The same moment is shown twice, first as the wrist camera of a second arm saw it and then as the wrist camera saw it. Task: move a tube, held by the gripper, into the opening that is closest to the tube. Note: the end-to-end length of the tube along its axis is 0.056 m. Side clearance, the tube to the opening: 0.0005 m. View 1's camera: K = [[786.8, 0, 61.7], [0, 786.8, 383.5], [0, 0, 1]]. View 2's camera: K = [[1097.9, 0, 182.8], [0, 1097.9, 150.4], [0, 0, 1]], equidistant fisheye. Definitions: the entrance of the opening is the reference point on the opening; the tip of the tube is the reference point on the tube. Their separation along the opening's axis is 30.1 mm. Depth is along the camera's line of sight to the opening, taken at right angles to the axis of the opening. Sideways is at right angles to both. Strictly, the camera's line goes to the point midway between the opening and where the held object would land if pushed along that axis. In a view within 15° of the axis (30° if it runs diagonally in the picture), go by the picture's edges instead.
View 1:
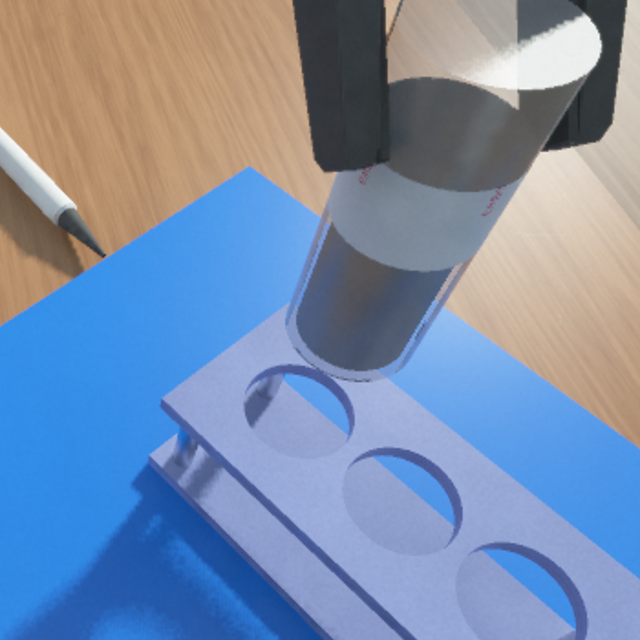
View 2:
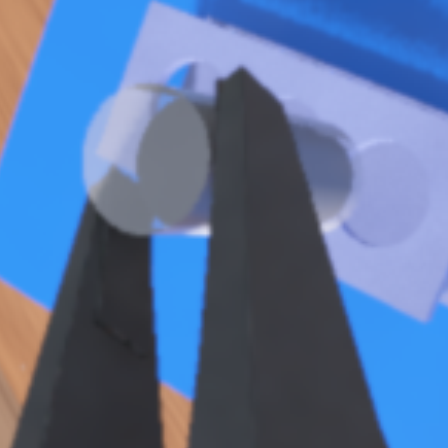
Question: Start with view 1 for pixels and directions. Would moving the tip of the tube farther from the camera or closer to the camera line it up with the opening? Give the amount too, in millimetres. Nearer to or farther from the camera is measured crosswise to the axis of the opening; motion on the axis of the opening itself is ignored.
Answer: farther, 2.3 mm
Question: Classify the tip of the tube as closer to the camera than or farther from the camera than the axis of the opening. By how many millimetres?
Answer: closer, 2.3 mm
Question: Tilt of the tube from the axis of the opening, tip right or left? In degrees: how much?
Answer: right, 1.3°
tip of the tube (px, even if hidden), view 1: (348, 332)
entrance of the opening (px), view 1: (298, 409)
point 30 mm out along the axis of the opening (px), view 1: (344, 320)
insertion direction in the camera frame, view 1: [-0.01, 0.54, 0.84]
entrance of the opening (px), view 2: (379, 193)
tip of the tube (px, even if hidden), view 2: (311, 177)
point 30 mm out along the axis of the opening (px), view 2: (317, 189)
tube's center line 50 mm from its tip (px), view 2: (167, 160)
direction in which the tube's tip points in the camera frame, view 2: [0.52, 0.07, 0.85]
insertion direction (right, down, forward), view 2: [0.54, 0.06, 0.84]
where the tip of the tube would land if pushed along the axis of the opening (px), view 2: (374, 182)
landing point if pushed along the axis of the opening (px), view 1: (300, 421)
